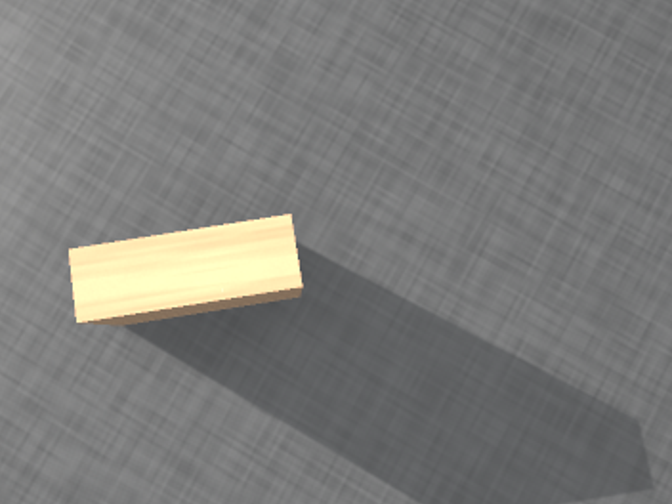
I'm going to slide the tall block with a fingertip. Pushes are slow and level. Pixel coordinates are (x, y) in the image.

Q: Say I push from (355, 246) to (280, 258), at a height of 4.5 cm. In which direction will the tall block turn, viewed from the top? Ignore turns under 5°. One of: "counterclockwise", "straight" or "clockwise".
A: straight
